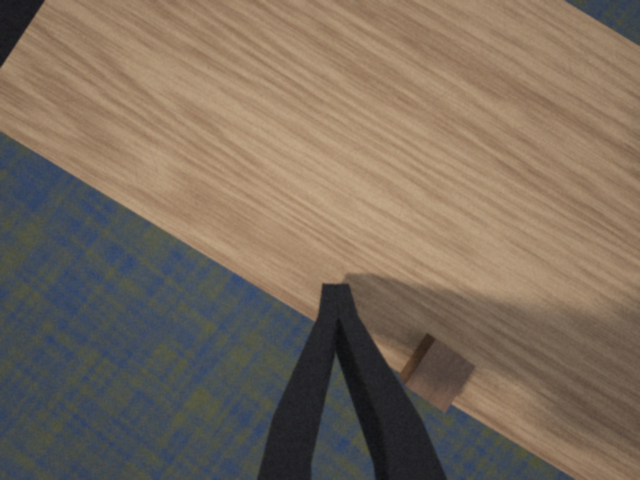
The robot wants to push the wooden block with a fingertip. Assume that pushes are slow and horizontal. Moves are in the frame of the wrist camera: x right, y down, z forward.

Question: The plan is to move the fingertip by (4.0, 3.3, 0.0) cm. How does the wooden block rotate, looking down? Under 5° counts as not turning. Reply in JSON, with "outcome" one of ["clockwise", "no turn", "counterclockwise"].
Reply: {"outcome": "counterclockwise"}
